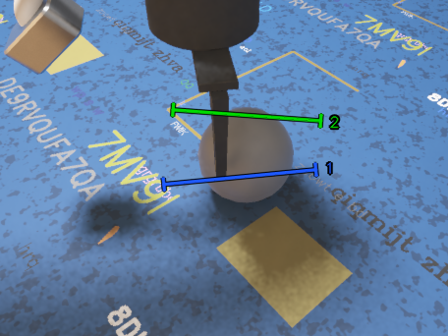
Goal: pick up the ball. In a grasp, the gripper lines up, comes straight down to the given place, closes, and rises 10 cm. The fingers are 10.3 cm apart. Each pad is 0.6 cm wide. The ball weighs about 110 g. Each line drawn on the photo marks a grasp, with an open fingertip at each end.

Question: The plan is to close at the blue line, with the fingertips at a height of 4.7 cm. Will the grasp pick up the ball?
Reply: No
